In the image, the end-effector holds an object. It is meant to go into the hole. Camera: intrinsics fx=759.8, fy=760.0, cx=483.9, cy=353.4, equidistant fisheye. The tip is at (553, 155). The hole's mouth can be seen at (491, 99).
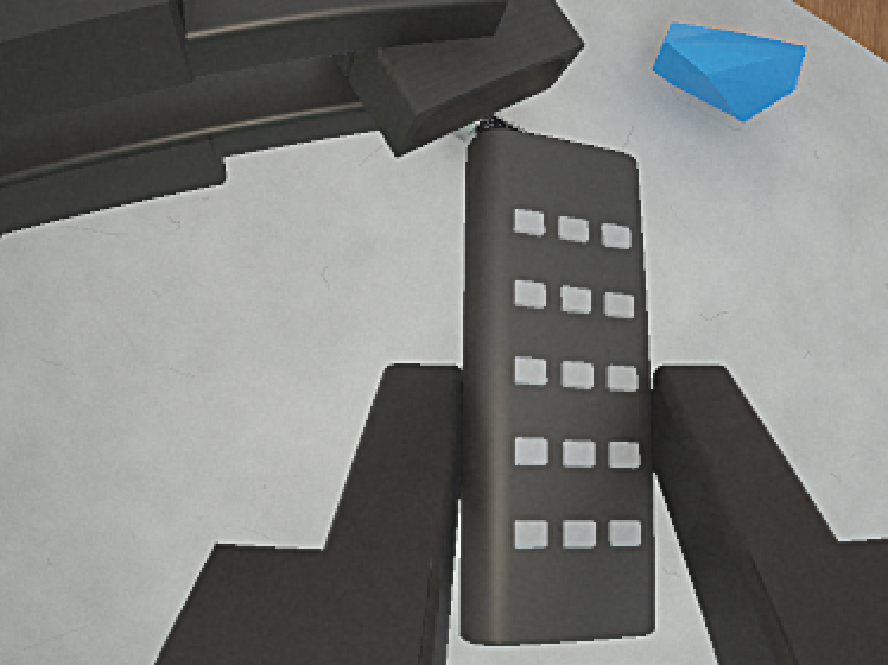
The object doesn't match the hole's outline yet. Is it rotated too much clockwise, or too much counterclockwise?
It's rotated too much clockwise.

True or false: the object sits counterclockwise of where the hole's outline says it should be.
False.

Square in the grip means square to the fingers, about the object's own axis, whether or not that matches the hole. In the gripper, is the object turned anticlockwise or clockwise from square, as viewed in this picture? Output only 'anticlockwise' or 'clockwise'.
clockwise

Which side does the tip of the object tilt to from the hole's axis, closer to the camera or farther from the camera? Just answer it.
Farther

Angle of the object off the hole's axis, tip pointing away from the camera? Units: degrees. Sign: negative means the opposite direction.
23

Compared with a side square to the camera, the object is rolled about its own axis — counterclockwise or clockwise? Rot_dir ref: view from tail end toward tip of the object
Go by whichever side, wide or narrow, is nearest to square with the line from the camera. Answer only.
Clockwise

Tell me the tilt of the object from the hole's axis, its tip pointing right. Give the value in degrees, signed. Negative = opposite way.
27

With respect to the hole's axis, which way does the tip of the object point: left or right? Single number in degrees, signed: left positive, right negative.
-27
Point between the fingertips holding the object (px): (557, 410)
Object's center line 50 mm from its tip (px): (559, 439)
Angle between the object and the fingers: 54 deg
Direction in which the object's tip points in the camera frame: [0.01, -0.97, 0.24]

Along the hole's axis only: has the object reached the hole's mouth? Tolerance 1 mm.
No
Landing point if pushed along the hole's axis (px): (510, 87)
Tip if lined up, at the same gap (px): (534, 166)
